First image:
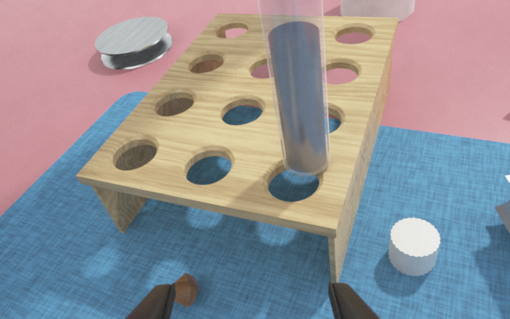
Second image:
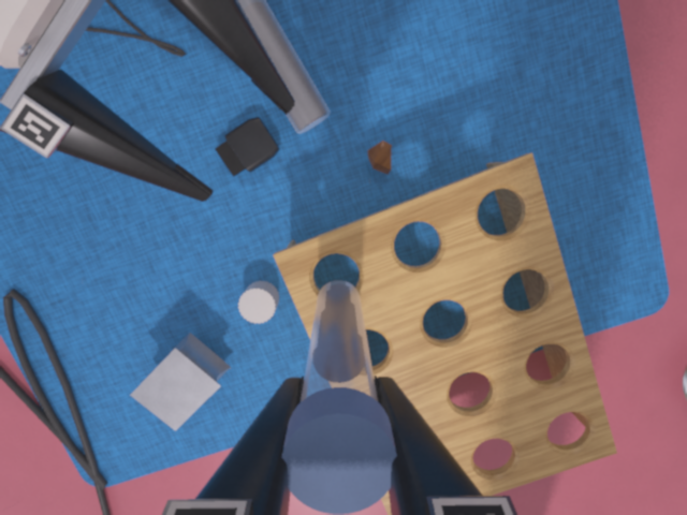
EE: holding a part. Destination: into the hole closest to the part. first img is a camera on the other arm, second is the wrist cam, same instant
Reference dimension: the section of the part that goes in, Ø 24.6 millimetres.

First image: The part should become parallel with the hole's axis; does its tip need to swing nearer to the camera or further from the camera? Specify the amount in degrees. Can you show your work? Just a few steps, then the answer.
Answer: Tip at (306, 160)
50 mm back along its center line: (298, 80)
If it were straight, that would be at (298, 80)
The difference has a component of 0.0 px further from the camera
At about 1.28 px/mm, that's 0.0 / 1.28 = 0.0 mm
Its rear end leans asin(0.0 / 50) = 0° that way
=> 0°
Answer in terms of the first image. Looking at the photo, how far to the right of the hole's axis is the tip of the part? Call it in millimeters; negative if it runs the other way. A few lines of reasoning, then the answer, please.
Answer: Tip at (306, 160), hole at (292, 178)
Gap along the axis ≈ 1.2 mm
Pushed straight in, it lands at (306, 162)
Its miss has a component of 16.1 px to the right
Scale that way ≈ 1.94 px/mm
Offset = 16.1 / 1.94 = 8.3 mm
=> 8.3
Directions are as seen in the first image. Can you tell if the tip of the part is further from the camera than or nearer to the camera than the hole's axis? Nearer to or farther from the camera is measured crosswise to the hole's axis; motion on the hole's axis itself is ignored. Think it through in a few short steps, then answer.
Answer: The first image: tip at (306, 160), hole at (292, 178)
The second image: tip at (338, 300), hole at (336, 277)
Let g be the gap along the axis, d the offset away from the first image's camera, and s the offset to the right in the first image
s ≈ 8.3 mm
In the first image it looks 8.4 mm out along the axis: 0.68 g + 0.73 d - 0.02 s = 8.4
In the second image it looks 1.5 mm across the axis (right is positive): 0.7 d - 0.71 s = 1.5
Solving: g = 1.3 mm, d = 10.6 mm
=> Further
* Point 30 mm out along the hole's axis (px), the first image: (286, 134)
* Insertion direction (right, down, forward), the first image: [0.15, 0.71, 0.68]
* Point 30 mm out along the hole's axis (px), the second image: (336, 293)
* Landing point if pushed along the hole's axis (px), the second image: (338, 299)
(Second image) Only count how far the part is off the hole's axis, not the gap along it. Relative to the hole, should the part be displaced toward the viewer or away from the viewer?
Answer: Toward the viewer
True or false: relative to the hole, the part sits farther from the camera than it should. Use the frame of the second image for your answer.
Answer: True
